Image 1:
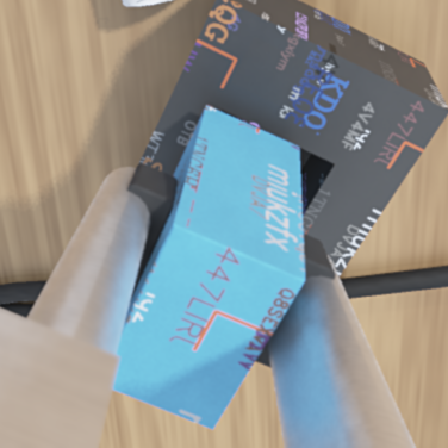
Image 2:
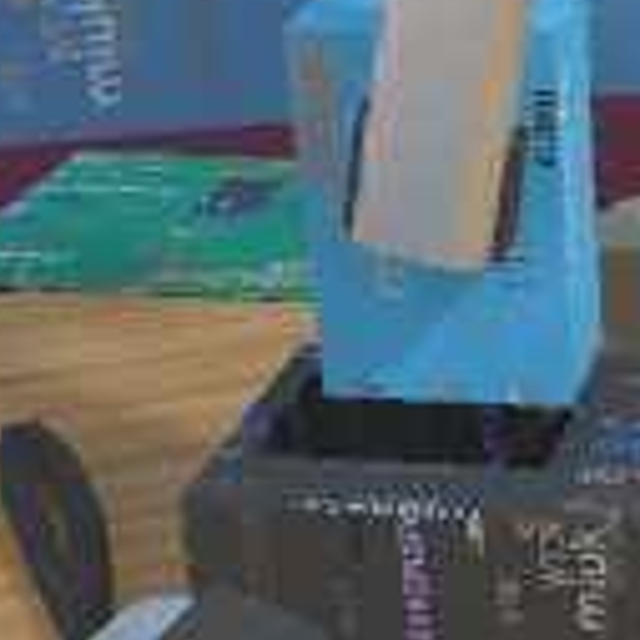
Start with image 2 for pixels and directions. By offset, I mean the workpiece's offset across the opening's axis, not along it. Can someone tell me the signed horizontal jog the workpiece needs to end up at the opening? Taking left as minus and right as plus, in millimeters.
-6.8 mm
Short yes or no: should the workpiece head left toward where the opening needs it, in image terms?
Yes
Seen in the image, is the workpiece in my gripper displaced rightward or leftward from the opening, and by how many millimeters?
Rightward, 6.8 mm
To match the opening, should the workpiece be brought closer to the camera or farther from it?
Closer
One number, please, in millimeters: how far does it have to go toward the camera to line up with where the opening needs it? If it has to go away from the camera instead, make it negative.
+5.1 mm
